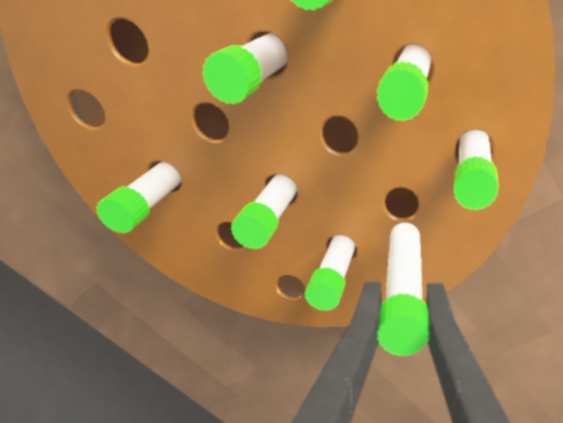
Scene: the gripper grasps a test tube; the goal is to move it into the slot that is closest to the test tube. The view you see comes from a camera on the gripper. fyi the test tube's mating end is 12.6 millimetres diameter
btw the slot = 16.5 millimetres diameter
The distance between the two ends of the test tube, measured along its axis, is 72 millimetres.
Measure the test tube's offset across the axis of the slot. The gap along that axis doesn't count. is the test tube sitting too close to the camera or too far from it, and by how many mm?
too far from the camera, 3 mm
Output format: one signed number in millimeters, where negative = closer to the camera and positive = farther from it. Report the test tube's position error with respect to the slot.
3
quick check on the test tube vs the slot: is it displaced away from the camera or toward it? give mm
away from the camera, 3 mm
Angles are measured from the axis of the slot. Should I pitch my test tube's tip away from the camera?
No.
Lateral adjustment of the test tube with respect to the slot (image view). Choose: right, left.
Left
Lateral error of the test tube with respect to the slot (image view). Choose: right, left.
Right
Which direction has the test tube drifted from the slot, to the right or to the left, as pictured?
It has drifted to the right.
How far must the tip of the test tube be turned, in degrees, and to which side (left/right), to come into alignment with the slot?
4 degrees, right
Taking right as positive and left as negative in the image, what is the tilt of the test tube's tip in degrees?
-4°
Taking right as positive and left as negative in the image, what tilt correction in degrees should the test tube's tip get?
4°
